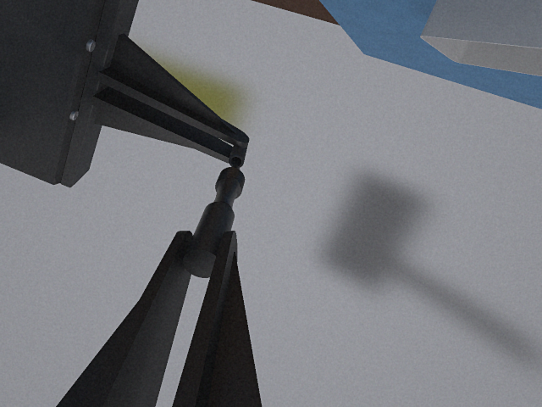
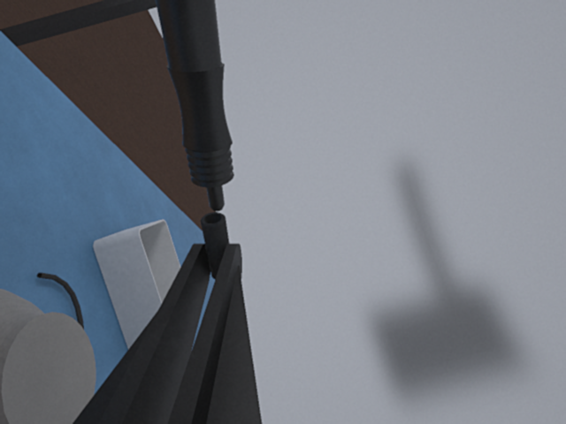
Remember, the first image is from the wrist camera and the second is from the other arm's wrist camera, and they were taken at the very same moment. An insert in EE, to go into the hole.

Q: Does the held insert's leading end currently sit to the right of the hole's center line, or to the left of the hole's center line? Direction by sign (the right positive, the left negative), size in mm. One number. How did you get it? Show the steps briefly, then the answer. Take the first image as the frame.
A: Tip at (235, 168), hole at (236, 161)
Gap along the axis ≈ 3.0 mm
Pushed straight in, it lands at (236, 165)
Its miss has a component of 1.3 px to the right
Scale that way ≈ 1.99 px/mm
Offset = 1.3 / 1.99 = 0.7 mm
So: 0.7
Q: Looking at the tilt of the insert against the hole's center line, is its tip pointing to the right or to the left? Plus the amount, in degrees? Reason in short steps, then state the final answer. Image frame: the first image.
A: Tip at (235, 168)
50 mm back along its center line: (214, 228)
If it were straight, that would be at (219, 228)
The difference has a component of 4.9 px to the left
At about 2.73 px/mm, that's 4.9 / 2.73 = 1.8 mm
Its back end leans asin(1.8 / 50) = 2° that way, so its tip points to the right
So: Right, 2°
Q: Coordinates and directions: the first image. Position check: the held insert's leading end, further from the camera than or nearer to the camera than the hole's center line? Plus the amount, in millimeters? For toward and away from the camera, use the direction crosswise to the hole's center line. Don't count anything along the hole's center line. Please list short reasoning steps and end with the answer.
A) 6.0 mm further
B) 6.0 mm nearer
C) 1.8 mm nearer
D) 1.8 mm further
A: The first image: tip at (235, 168), hole at (236, 161)
The second image: tip at (217, 208), hole at (212, 218)
Let g be the gap along the axis, d the offset away from the first image's camera, and s the offset to the right in the first image
s ≈ 0.7 mm
In the first image it looks 3.0 mm out along the axis: 0.45 g + 0.9 d = 3.0
In the second image it looks 2.8 mm out along the axis: 0.82 g - 0.04 d + 0.57 s = 2.8
Solving: g = 3.0 mm, d = 1.8 mm
So: D
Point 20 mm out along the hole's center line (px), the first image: (230, 180)
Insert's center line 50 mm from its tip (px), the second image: (189, 22)
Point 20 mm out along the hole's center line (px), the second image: (202, 159)
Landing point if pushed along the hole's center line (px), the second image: (218, 216)
